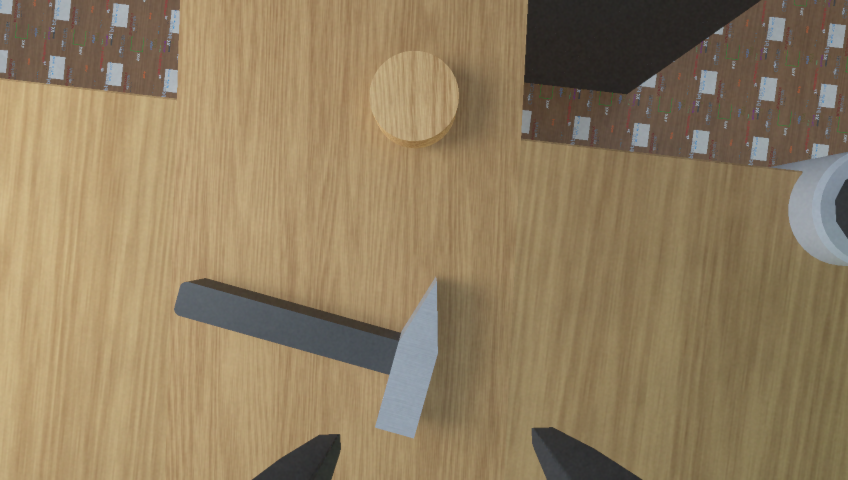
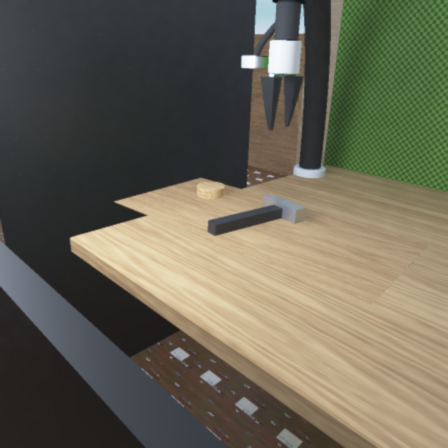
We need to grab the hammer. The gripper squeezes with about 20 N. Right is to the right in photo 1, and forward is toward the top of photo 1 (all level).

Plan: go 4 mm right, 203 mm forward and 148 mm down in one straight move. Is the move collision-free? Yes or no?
Yes
